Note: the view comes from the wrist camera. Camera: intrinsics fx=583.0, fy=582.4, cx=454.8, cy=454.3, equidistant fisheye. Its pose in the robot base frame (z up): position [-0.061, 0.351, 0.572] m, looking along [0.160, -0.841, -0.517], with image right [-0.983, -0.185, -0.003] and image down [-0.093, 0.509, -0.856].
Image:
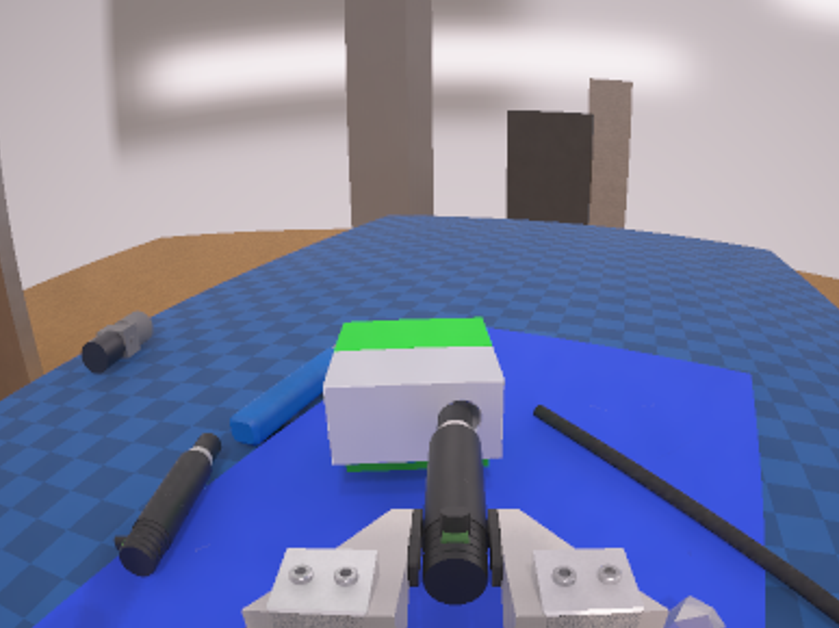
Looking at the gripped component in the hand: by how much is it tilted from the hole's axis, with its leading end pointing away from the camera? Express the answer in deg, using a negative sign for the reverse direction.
2.4

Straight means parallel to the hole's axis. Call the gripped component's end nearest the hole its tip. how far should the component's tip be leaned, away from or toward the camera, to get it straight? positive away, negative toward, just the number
-2.4°

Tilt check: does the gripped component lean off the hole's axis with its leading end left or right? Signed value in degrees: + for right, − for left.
3.7

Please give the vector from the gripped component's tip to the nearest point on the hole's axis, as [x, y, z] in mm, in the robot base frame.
[-1.9, -0.5, -0.4]

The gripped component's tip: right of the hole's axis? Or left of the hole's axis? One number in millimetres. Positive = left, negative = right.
1.8

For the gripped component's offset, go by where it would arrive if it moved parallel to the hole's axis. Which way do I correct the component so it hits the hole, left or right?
right

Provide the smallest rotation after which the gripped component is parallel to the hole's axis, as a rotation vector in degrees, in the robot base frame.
[-2, 0, 4]

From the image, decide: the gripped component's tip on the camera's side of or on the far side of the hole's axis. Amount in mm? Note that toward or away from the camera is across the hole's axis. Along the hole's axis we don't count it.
0.7 mm to the camera's side

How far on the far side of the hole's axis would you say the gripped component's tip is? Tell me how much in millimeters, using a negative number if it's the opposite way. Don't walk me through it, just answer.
-0.7

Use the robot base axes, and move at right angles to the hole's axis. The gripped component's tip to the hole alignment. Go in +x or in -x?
-x

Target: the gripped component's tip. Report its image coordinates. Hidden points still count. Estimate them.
(455, 418)

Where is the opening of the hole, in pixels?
(461, 419)

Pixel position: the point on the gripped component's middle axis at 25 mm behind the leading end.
(455, 457)

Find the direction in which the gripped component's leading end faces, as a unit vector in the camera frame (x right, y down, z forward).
[0.00, -0.49, 0.87]

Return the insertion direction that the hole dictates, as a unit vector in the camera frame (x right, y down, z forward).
[-0.07, -0.52, 0.85]

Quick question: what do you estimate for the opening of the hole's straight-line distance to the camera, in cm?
18.6 cm

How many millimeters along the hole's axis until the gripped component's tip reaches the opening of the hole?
0.5 mm

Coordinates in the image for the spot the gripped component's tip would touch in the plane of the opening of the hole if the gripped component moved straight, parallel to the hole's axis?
(455, 418)

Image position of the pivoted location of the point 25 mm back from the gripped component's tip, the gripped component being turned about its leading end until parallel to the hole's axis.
(461, 460)

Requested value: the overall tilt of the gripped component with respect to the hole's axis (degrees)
4.4
